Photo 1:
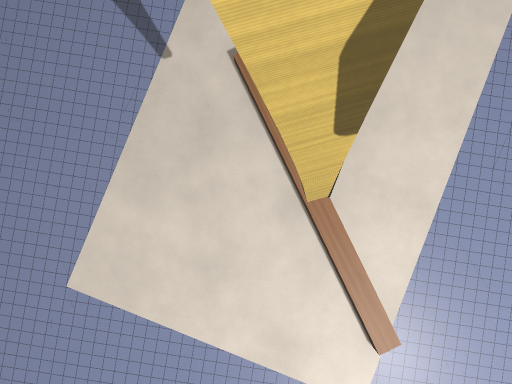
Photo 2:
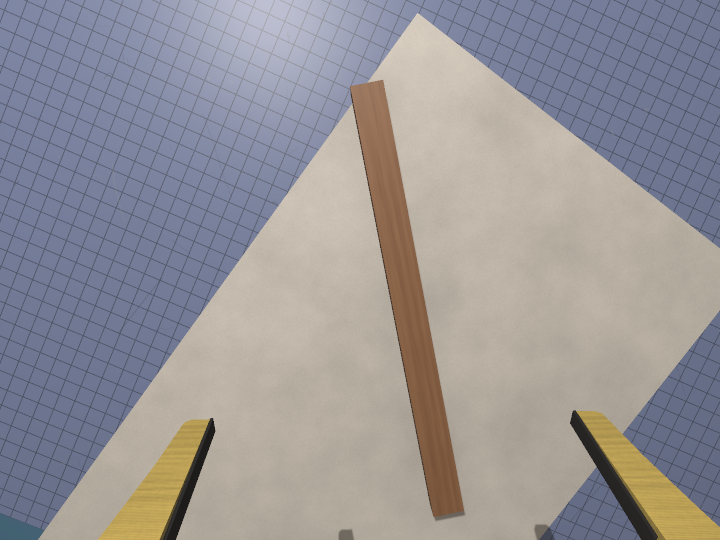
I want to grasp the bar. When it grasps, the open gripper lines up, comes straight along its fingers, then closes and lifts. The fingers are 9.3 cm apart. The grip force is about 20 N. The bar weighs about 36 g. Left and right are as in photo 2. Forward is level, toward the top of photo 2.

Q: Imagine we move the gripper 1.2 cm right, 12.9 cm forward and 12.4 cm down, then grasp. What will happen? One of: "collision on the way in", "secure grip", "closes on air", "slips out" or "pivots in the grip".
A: closes on air

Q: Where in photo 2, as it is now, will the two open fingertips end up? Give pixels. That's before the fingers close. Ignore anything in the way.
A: (306, 77) and (488, 75)

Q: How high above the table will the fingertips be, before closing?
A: 3.4 cm
